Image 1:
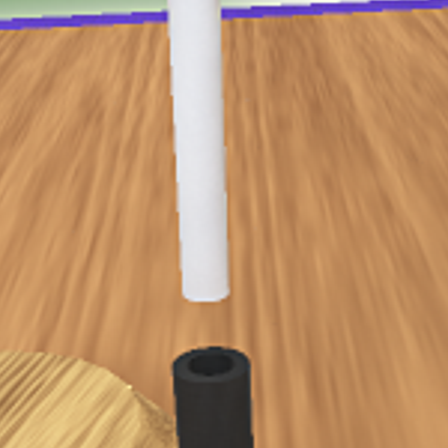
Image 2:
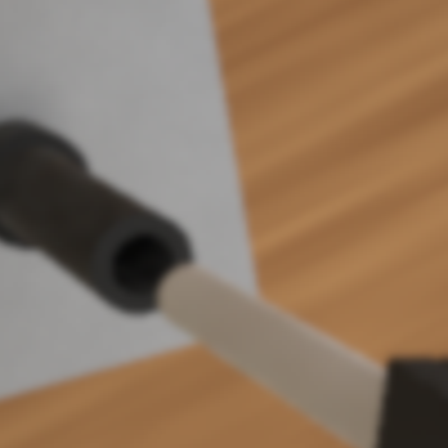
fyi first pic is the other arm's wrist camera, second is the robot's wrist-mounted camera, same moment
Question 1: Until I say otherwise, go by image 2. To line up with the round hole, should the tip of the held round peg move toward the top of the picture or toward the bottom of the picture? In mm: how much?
Up, 0.1 mm
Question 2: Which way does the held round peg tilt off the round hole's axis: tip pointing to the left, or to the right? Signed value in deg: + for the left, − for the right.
0
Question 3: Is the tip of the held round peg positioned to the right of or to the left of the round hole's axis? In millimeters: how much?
Right, 0.1 mm
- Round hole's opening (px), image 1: [210, 364]
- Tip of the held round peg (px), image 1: [205, 292]
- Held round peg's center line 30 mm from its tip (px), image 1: [196, 57]
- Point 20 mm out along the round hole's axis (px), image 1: [202, 221]
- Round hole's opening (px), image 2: [142, 264]
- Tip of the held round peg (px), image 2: [190, 296]
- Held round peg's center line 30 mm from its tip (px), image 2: [371, 409]
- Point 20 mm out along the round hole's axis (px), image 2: [238, 328]
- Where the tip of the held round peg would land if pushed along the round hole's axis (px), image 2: [143, 265]
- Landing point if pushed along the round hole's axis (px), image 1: [210, 364]
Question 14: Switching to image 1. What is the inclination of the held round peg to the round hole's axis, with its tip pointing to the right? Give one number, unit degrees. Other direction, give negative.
-1
